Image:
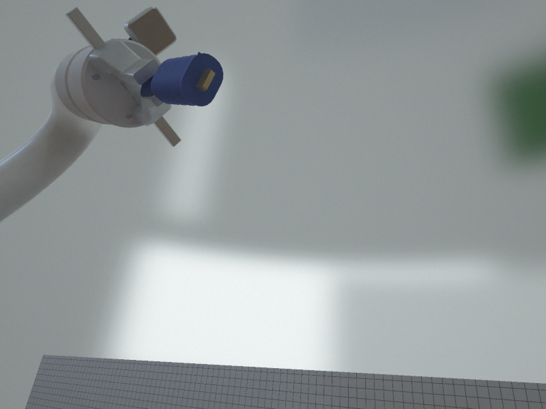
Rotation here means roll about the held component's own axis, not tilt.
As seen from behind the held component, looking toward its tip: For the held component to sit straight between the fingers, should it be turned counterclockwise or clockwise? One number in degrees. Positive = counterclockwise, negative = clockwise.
+21
